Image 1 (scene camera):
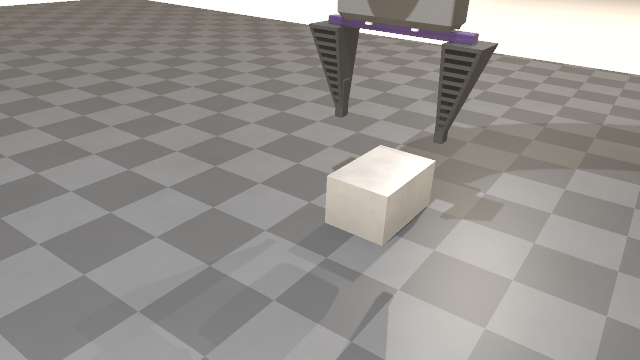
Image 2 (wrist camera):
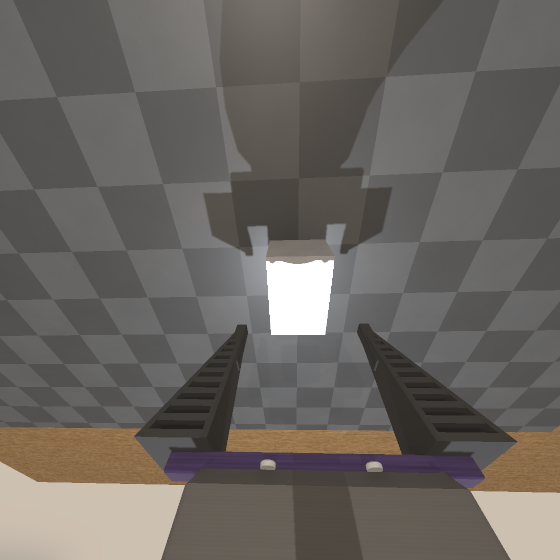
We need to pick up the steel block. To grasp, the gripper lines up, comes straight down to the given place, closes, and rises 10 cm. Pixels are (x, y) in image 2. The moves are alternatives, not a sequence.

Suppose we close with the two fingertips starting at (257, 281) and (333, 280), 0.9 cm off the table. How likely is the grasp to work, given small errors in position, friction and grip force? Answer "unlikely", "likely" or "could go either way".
likely

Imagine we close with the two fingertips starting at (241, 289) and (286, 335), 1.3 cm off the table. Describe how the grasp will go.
It slips out as the fingers close.

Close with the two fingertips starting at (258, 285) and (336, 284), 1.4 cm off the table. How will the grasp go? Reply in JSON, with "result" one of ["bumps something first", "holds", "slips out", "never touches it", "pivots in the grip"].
{"result": "holds"}

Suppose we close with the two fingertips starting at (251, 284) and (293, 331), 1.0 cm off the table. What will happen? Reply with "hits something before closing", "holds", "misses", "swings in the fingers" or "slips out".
slips out

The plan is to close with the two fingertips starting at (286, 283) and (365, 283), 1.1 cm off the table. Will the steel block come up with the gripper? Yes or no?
No

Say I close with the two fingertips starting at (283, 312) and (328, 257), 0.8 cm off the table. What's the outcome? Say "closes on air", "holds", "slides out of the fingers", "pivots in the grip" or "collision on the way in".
collision on the way in

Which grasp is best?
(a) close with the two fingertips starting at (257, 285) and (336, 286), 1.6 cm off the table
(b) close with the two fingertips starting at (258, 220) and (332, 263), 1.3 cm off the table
(a)

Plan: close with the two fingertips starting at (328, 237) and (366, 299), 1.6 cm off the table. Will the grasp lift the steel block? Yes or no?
No

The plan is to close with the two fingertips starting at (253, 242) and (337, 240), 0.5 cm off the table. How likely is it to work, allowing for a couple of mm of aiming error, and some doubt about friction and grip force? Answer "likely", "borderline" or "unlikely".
borderline
